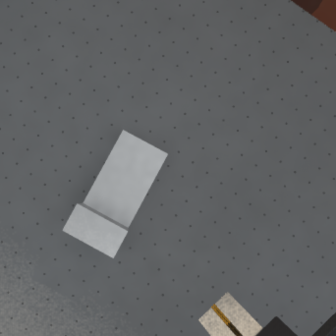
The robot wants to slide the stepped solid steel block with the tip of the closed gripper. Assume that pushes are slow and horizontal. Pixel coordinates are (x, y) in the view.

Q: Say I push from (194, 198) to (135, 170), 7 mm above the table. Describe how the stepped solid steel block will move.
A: It slides, and turns counterclockwise by about 30° (seen from above).
